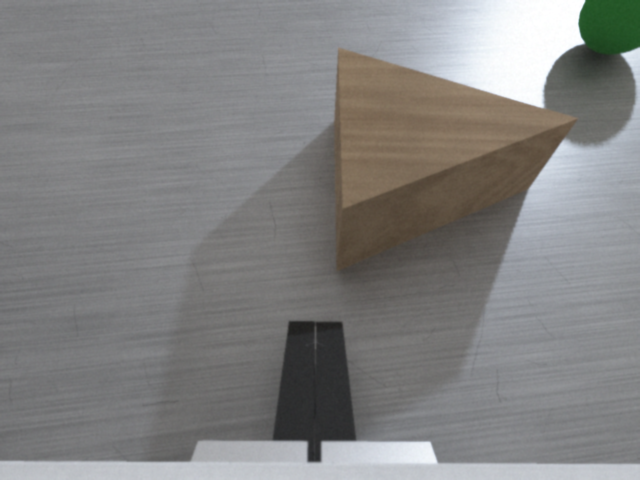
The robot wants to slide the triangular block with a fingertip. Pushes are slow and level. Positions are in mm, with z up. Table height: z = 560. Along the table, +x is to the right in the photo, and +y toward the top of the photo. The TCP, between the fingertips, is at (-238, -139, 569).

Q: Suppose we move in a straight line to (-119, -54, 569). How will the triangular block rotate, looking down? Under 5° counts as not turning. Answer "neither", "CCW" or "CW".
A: neither

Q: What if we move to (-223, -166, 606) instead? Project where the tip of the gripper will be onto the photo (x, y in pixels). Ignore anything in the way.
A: (410, 435)

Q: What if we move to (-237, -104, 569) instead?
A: (321, 237)
